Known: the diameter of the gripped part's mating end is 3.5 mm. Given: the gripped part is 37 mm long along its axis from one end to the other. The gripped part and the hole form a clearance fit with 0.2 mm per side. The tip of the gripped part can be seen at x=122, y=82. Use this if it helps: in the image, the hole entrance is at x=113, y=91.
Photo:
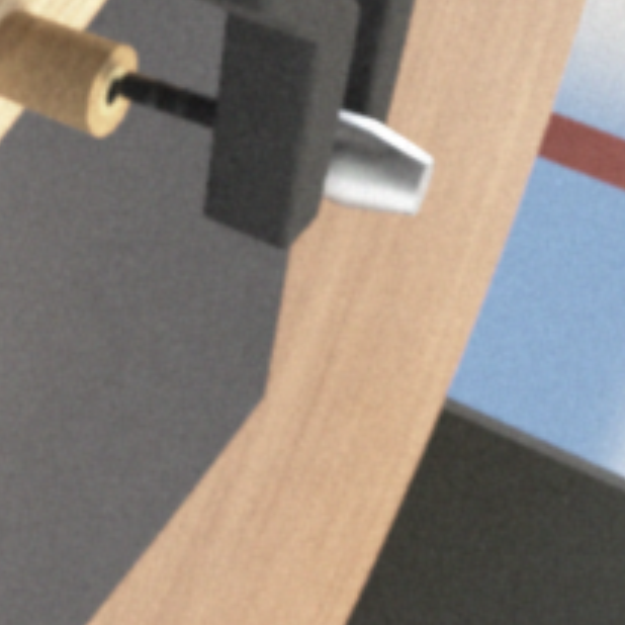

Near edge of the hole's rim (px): x=106, y=89
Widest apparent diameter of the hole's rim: 33 px
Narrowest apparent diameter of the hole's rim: 14 px
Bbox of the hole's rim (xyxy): [104, 76, 121, 106]
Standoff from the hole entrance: 1 mm
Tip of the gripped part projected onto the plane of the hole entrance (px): x=112, y=79
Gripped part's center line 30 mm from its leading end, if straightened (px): x=359, y=174

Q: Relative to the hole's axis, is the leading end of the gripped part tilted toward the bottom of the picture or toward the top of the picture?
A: Down

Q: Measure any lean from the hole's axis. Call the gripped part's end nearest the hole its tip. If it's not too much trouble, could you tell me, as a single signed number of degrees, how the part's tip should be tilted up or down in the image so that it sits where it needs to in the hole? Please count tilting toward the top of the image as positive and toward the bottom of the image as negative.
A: +1.9°

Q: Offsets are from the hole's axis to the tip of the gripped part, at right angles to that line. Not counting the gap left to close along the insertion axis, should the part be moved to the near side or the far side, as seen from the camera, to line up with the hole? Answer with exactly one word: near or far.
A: far

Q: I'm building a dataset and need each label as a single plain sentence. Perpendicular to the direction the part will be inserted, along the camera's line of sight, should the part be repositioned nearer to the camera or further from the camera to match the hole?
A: It should be repositioned further from the camera.

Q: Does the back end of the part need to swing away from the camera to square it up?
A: No

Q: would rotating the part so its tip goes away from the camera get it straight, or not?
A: yes
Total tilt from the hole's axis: 3.2°
